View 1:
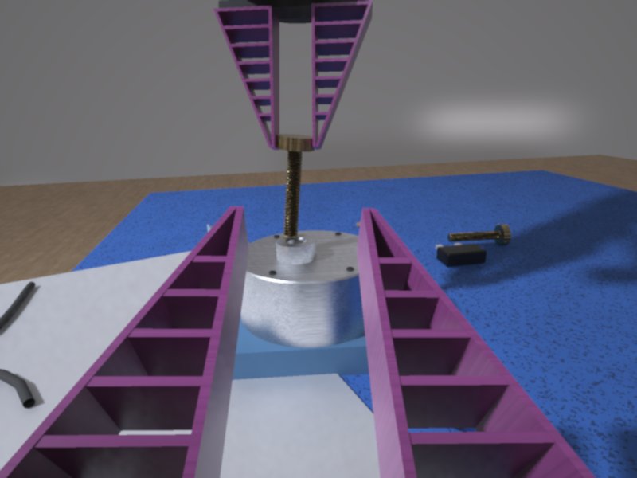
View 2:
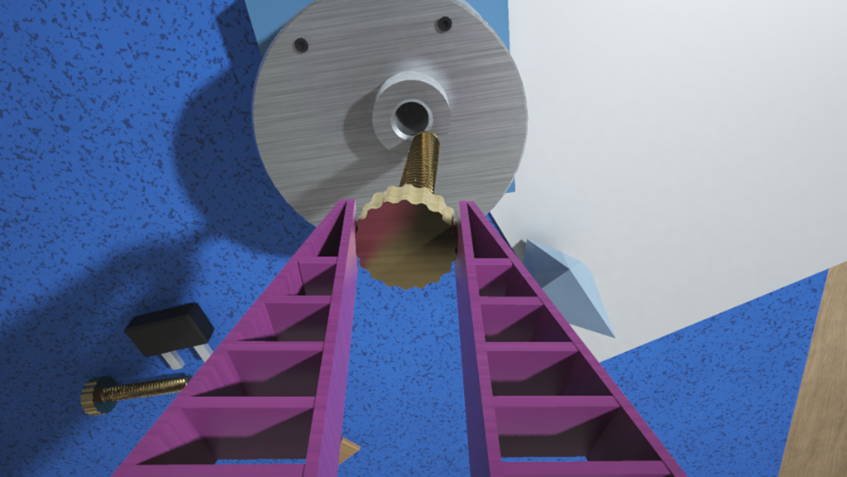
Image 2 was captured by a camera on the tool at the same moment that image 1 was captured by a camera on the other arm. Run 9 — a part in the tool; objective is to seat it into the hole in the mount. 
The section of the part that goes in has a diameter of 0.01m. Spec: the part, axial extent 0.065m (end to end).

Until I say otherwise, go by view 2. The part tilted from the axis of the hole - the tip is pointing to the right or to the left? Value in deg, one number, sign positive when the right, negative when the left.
6

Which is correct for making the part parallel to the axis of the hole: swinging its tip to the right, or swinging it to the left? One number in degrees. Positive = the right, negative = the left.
-6

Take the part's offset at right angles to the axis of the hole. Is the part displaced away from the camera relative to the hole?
Yes

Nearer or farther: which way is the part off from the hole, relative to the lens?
Farther
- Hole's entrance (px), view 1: (295, 240)
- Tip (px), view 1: (290, 235)
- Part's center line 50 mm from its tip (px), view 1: (294, 160)
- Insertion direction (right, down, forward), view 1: [0.02, 0.94, 0.33]
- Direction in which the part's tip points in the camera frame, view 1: [-0.08, 0.94, 0.34]
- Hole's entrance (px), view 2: (411, 120)
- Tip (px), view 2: (425, 144)
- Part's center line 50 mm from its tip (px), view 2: (411, 215)
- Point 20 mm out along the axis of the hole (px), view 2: (411, 141)
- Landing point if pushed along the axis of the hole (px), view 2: (425, 143)
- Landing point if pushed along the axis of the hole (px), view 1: (290, 236)

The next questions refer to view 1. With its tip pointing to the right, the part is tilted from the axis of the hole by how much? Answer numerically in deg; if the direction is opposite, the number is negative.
-6

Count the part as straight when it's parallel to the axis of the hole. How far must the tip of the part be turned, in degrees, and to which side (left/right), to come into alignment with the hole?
6 degrees, right
